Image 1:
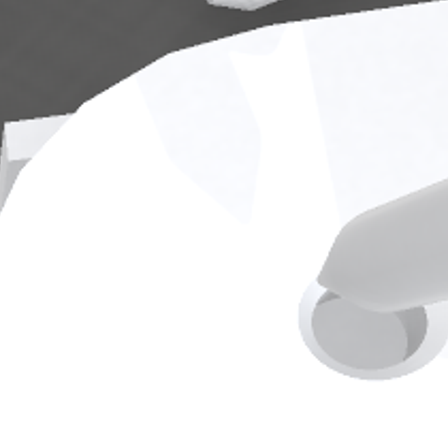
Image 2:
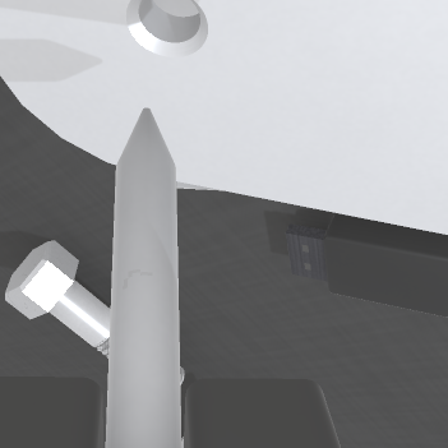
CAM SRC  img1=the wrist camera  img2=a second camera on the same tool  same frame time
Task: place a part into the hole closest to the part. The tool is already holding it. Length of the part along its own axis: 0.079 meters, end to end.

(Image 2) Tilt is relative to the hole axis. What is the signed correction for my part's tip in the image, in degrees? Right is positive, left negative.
12.3°
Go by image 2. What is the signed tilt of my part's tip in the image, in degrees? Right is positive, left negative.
-12.3°
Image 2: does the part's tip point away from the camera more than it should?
yes
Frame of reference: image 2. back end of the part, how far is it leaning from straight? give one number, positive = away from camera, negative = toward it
-9.3°
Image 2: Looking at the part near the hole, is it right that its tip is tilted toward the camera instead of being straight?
No
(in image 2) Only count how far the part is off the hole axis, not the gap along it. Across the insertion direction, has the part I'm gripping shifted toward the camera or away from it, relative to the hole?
It has shifted away from the camera.
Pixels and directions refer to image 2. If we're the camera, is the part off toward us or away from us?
away from us
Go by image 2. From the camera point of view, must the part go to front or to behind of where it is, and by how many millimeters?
To front, 4.3 mm
